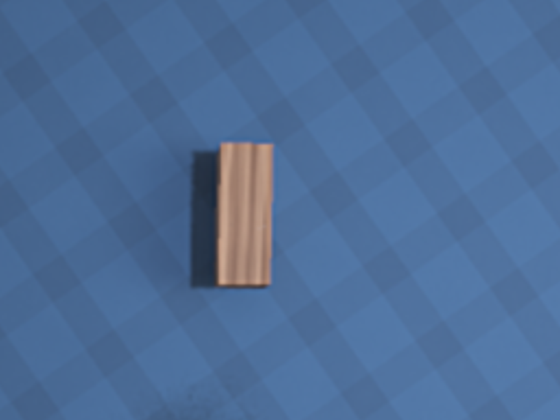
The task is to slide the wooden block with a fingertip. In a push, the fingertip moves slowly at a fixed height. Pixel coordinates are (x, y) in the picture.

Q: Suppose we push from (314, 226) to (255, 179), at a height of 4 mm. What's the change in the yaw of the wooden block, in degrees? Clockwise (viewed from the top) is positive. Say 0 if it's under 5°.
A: -24

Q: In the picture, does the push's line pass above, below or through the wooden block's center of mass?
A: Above it

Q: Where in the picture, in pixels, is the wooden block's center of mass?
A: (242, 217)

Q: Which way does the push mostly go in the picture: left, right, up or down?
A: left
